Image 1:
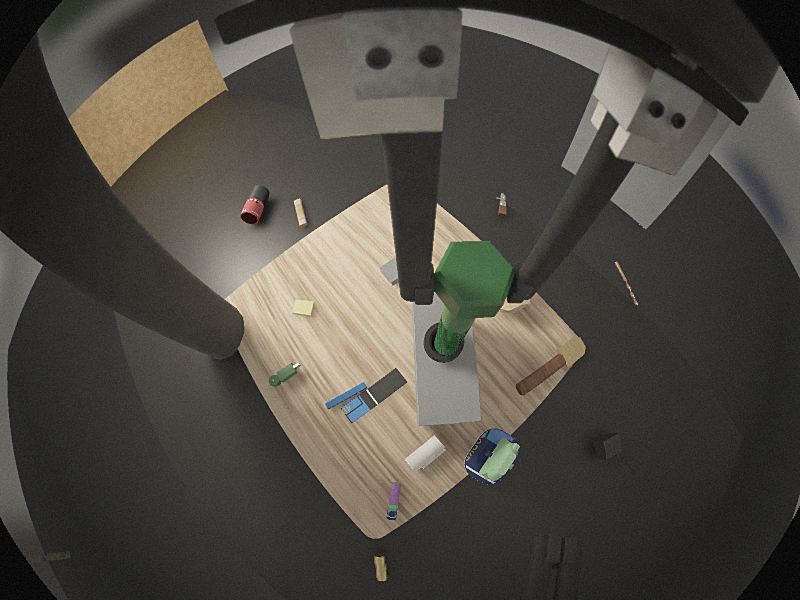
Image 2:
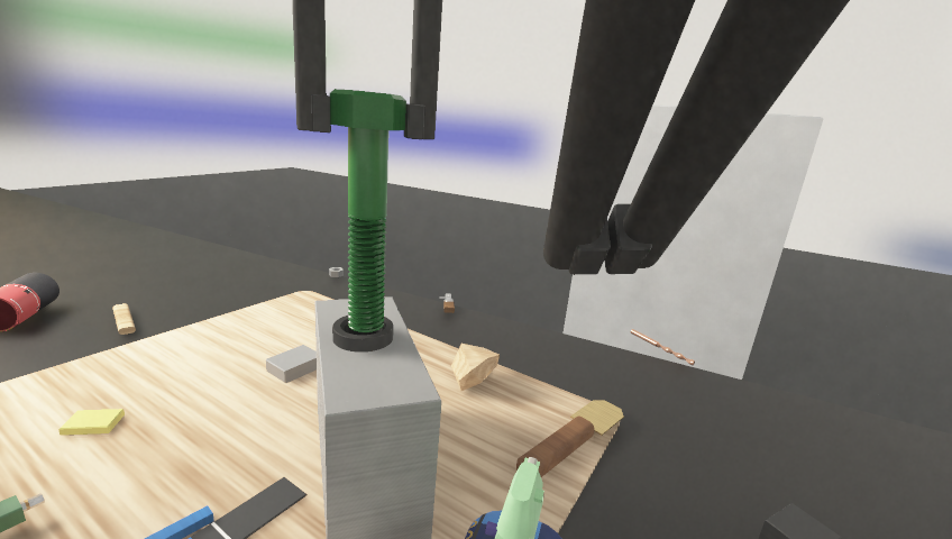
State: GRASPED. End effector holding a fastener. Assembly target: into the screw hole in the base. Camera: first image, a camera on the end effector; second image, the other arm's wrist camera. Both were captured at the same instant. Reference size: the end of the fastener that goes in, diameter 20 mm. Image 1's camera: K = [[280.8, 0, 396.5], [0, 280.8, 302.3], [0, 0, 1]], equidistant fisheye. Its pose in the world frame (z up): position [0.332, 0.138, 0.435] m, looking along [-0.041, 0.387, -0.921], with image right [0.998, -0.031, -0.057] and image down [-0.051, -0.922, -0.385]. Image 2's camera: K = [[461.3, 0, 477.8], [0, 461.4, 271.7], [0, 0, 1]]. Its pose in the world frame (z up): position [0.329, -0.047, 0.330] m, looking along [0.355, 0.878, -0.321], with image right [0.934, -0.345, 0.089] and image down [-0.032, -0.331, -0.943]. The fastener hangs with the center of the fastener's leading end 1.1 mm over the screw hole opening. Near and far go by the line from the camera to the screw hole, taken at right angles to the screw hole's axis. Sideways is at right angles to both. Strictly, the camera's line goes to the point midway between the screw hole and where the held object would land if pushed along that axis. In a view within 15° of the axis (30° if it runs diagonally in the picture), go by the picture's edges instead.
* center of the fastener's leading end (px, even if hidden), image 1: (446, 344)
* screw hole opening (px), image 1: (444, 340)
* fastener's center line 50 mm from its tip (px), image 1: (454, 324)
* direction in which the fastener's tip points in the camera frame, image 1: [0.06, 0.39, 0.92]
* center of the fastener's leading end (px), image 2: (366, 325)
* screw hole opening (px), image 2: (363, 324)
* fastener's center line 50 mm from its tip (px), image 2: (367, 239)
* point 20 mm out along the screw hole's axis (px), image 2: (363, 292)
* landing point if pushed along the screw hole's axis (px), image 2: (366, 327)
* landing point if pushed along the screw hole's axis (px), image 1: (446, 344)
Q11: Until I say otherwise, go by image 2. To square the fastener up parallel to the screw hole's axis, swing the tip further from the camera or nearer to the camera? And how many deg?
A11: 0.0 degrees
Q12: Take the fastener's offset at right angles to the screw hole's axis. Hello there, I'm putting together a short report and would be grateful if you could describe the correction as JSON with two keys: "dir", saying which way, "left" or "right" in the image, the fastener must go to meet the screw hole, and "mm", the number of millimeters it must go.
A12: {"dir": "left", "mm": 1.5}
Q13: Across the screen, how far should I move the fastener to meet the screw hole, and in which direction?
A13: 1.5 mm to the left
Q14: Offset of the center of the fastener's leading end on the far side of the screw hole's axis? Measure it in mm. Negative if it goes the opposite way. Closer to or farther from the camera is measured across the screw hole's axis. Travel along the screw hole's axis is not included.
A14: -2.8
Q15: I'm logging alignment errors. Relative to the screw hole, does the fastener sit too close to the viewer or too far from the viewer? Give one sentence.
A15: It sits too close to the viewer.
